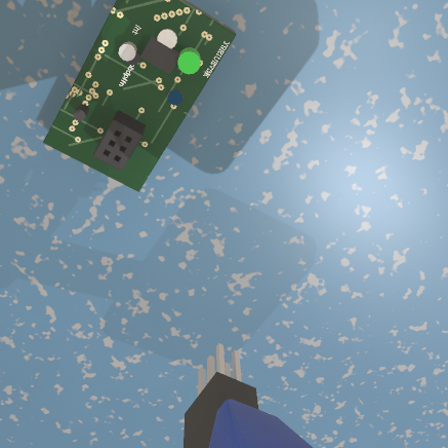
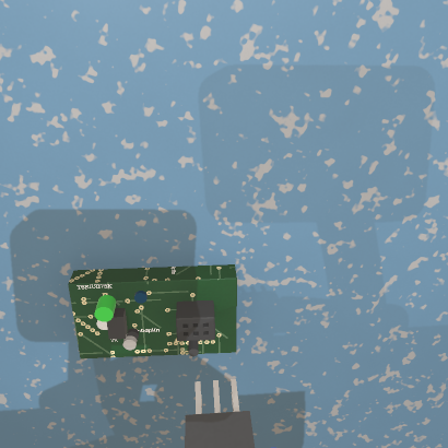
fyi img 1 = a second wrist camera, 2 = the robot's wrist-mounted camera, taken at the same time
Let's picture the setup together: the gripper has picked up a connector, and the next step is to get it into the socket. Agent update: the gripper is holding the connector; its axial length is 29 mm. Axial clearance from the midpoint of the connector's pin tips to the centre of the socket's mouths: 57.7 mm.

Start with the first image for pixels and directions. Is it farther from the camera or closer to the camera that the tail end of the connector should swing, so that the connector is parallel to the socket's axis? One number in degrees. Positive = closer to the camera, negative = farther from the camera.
0
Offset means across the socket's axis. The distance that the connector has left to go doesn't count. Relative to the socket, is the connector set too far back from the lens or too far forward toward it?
Too far back from the lens, 17.7 mm.
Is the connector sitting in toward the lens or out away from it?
out
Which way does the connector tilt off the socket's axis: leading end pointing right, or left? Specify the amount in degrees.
right, 1 degree
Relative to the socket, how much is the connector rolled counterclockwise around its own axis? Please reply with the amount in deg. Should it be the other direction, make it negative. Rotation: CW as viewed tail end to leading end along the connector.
2
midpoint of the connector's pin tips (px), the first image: [218, 361]
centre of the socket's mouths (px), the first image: [117, 146]
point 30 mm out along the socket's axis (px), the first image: [96, 194]
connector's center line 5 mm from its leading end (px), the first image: [219, 382]
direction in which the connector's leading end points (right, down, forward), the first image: [-0.02, -0.36, 0.93]
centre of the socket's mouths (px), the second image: [195, 329]
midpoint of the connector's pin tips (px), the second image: [216, 388]
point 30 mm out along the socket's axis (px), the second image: [196, 402]
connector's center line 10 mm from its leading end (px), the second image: [218, 434]
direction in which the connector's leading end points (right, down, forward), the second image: [-0.04, -0.39, 0.92]
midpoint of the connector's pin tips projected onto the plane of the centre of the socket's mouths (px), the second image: [207, 241]
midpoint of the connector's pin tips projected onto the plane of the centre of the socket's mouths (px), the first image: [210, 212]
